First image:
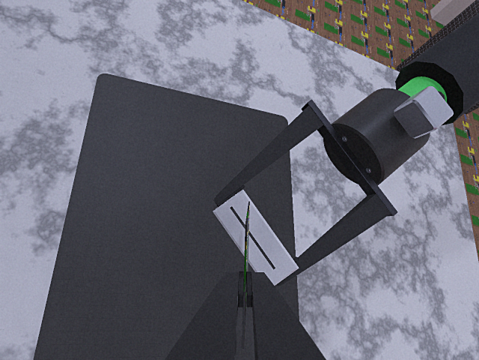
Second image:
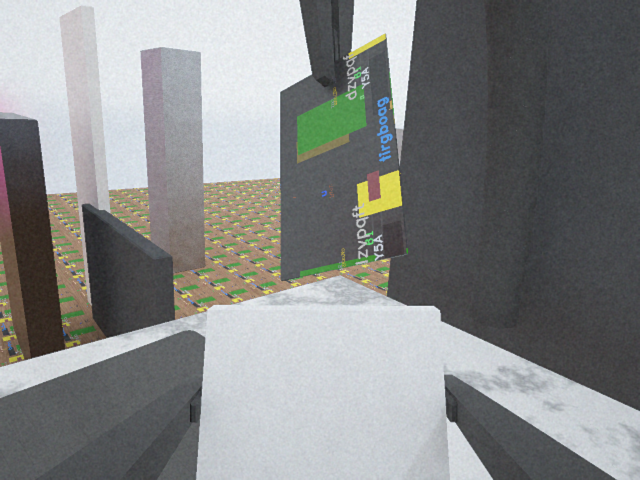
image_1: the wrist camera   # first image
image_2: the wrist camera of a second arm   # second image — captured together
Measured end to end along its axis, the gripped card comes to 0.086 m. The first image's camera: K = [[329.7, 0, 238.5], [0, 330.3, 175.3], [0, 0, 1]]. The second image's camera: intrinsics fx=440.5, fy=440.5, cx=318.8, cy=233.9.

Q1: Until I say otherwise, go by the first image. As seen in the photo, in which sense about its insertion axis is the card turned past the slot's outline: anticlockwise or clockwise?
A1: clockwise

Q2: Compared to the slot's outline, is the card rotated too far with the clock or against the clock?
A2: with

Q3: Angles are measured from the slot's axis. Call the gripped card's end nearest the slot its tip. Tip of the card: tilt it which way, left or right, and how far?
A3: 2° to the left

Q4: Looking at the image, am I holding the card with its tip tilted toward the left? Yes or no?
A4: No

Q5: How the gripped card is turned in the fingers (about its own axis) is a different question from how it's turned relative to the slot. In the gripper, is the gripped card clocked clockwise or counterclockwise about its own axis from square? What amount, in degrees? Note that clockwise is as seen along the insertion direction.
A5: Clockwise, 1°

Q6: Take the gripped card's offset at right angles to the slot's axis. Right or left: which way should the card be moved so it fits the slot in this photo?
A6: right

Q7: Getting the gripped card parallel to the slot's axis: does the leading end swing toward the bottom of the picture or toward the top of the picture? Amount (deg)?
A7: Down, 4°

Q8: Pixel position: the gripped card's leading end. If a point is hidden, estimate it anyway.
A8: [248, 240]

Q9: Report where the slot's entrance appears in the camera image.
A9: [252, 237]

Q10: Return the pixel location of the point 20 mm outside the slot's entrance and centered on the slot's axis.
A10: [253, 242]

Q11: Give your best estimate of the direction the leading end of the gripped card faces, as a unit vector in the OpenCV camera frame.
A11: [0.05, -0.04, 1.00]

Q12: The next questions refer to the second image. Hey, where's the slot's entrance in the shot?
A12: [331, 308]

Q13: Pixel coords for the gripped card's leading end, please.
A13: [338, 269]

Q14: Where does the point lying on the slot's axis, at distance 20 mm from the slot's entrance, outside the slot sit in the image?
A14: [331, 250]

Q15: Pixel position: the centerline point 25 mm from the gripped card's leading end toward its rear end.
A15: [334, 202]

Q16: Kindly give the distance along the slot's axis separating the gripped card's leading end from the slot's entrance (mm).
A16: 14 mm

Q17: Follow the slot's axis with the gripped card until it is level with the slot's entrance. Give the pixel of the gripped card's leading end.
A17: [338, 309]

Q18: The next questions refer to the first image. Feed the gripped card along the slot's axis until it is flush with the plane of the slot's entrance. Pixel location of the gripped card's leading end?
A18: [247, 237]

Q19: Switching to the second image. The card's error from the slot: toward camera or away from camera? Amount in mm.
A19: Away from camera, 3 mm.

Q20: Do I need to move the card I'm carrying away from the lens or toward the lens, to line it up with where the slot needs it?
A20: I need to move it toward the lens.
